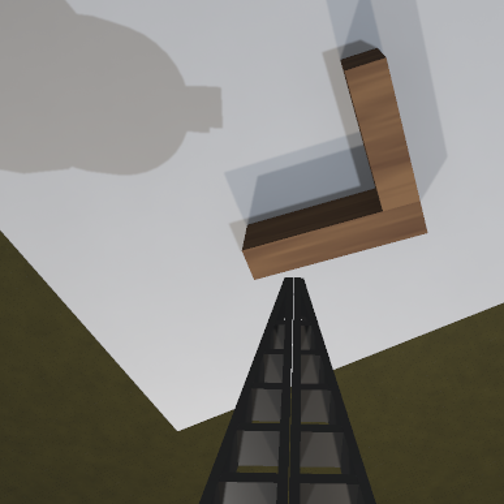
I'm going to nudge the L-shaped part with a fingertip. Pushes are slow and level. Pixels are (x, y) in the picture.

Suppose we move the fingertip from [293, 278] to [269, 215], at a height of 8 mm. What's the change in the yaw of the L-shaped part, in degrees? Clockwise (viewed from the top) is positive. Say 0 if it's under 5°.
22
